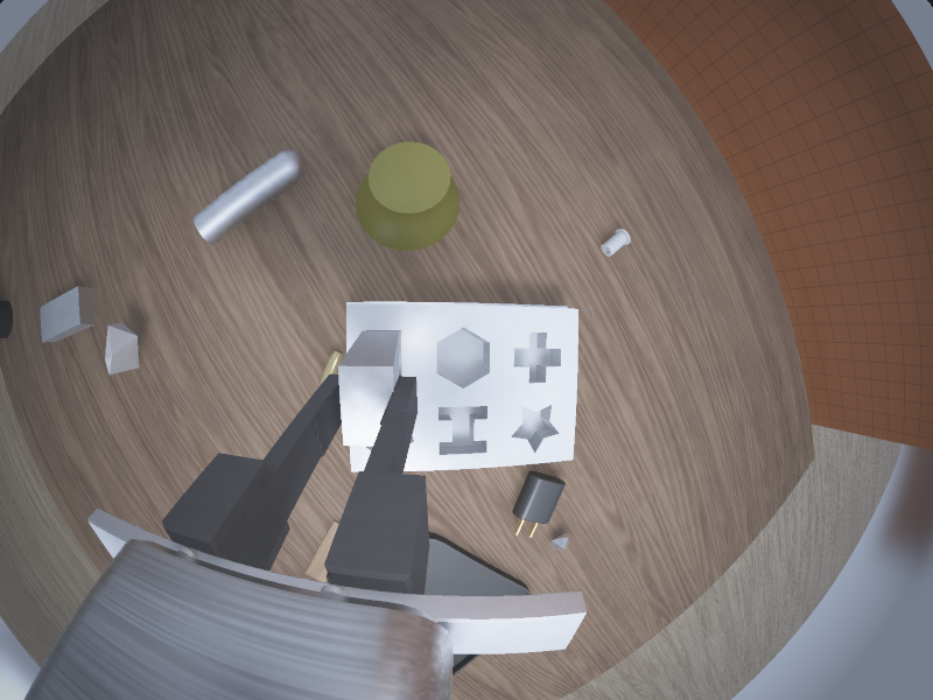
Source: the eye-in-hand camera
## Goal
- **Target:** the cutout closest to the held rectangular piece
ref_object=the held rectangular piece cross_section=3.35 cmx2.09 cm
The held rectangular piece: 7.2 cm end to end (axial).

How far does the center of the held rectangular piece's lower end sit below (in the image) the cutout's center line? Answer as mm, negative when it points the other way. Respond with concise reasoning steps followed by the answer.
Leading end at (380, 359), cutout at (383, 358)
Gap along the axis ≈ 12.1 mm
Pushed straight in, it lands at (382, 358)
Its miss has a component of 0.0 px toward the bottom of the picture
Scale that way ≈ 1.65 px/mm
Offset = 0.0 / 1.65 = 0.0 mm
=> 0.0

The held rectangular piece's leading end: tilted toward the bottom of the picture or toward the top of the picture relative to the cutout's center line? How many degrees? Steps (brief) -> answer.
Leading end at (380, 359)
50 mm back along its center line: (372, 388)
If it were straight, that would be at (374, 365)
The difference has a component of 23.3 px toward the bottom of the picture
At about 2.27 px/mm, that's 23.3 / 2.27 = 10.3 mm
Its tail end leans asin(10.3 / 50) = 12° that way, so its leading end points toward the top of the picture
=> 12° up

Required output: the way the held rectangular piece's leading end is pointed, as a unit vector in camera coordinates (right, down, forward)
[-0.14, -0.26, 0.96]

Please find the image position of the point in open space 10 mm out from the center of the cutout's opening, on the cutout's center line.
(382, 359)

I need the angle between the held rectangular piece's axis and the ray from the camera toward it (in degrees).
16
